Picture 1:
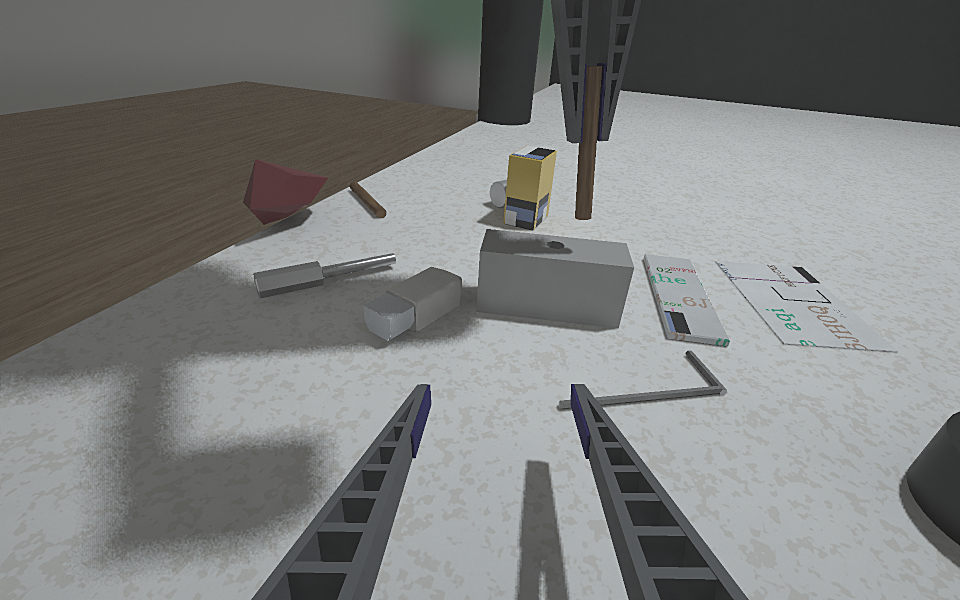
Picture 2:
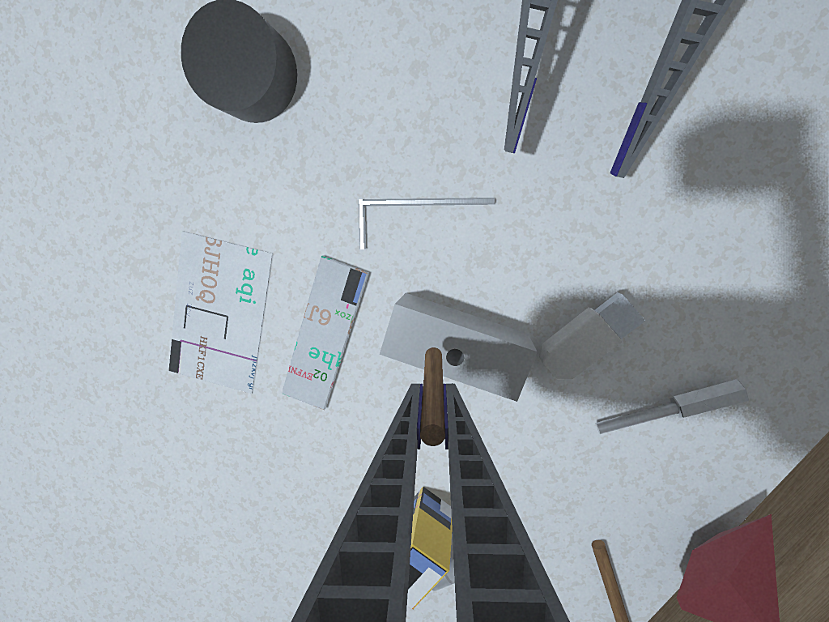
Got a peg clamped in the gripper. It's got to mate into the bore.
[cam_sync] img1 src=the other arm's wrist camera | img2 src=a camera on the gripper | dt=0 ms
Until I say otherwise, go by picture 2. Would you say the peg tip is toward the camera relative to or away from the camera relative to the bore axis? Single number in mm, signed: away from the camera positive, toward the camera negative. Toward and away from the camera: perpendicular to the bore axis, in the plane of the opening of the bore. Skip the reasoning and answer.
-4.2
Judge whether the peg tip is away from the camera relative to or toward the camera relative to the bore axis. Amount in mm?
4.2 mm toward
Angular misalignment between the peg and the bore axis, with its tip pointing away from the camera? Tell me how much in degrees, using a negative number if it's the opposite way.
-4
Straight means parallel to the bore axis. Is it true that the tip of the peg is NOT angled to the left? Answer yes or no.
no
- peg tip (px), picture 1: (583, 217)
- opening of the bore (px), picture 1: (555, 244)
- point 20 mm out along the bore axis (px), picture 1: (561, 204)
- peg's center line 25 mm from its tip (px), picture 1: (586, 161)
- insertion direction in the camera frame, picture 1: [-0.06, 0.85, 0.53]
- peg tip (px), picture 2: (433, 355)
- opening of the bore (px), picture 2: (455, 357)
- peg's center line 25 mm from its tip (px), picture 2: (433, 380)
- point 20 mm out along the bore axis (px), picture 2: (453, 371)
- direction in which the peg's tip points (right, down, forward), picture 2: [0.04, -0.28, 0.96]
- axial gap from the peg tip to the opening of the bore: 16.0 mm
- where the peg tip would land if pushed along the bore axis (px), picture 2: (436, 344)
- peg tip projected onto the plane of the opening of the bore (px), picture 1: (577, 249)
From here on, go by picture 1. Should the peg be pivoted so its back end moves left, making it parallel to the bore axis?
no
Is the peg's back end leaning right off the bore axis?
no
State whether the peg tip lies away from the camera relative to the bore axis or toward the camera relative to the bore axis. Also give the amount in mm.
1.9 mm toward
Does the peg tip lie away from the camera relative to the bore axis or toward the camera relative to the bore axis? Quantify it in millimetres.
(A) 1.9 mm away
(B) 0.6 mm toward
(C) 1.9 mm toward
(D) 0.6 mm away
C
